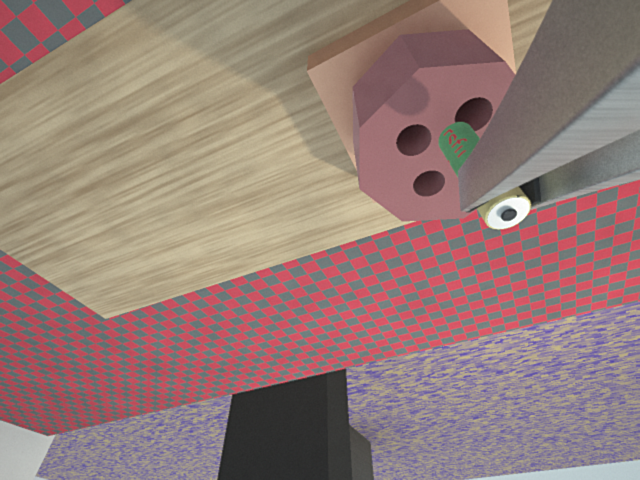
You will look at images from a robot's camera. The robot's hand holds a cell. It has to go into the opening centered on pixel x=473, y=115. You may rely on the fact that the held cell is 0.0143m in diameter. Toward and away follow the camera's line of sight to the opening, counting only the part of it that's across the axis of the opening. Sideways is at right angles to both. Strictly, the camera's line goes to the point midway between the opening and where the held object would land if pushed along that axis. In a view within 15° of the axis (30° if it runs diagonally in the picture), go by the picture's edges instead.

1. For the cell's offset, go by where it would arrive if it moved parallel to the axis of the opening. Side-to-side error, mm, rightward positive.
-10.5 mm
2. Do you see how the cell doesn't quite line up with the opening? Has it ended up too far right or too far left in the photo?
It's ended up too far left.
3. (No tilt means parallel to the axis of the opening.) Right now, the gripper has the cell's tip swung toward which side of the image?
Left
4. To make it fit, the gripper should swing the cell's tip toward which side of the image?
Right
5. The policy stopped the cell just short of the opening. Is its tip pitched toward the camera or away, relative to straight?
Its tip is pitched toward the camera.
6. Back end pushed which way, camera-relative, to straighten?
Toward the camera.
